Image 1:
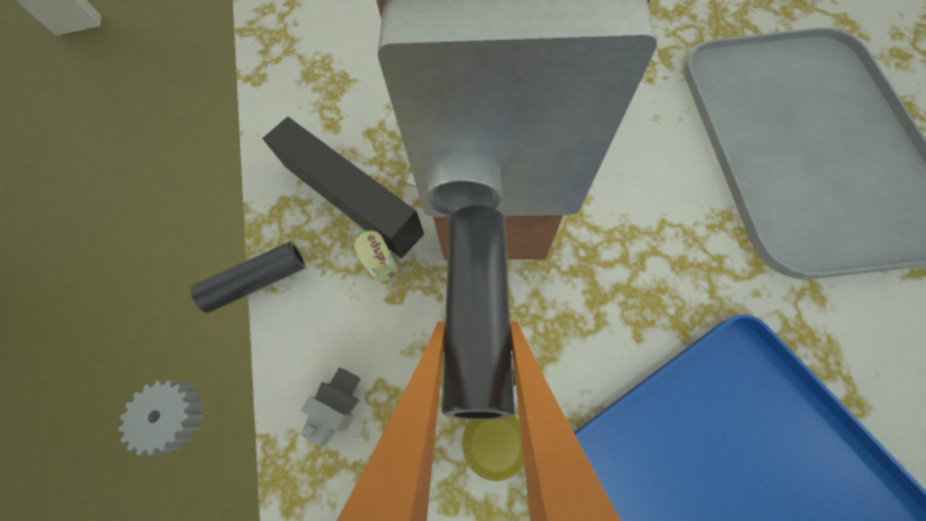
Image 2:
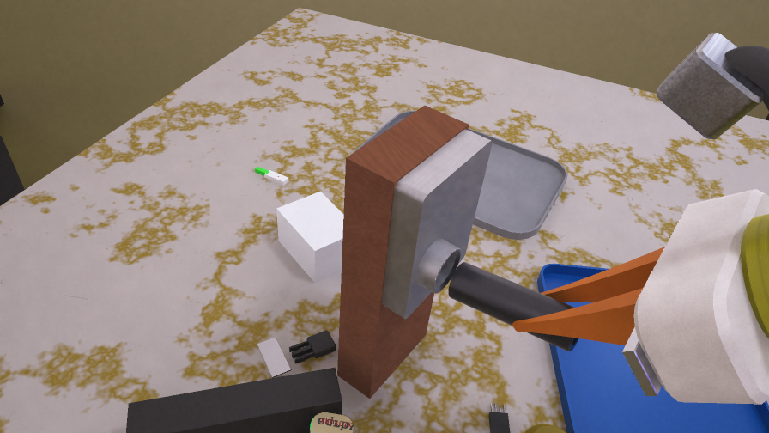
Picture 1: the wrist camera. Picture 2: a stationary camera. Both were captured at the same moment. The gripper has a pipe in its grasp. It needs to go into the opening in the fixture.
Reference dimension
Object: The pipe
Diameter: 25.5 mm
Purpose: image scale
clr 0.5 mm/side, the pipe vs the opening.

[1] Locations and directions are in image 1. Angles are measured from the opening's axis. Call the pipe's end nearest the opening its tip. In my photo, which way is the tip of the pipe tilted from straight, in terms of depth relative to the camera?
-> Away from the camera
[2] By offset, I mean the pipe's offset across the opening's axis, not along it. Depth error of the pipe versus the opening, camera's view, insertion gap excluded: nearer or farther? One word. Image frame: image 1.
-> farther
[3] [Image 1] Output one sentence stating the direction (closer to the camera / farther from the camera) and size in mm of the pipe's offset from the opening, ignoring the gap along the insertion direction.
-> The pipe is 8.8 mm farther from the camera.
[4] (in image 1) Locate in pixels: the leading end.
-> [477, 222]
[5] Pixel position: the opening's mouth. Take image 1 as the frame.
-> [462, 200]
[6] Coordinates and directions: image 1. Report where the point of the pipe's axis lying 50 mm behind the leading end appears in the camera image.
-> [477, 329]
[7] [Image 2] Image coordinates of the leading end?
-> [458, 280]
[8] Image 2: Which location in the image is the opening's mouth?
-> [447, 271]
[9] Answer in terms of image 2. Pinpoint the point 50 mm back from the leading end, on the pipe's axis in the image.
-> [529, 310]
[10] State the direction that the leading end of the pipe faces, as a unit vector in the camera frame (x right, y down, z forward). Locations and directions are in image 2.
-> [-0.80, -0.32, 0.50]
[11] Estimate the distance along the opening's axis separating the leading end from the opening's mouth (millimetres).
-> 6.2 mm
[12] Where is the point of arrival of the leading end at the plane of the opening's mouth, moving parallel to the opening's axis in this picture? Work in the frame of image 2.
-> [450, 275]
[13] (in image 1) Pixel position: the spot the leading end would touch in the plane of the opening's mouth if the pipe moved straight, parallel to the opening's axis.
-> [477, 210]
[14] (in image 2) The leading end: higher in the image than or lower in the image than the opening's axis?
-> lower
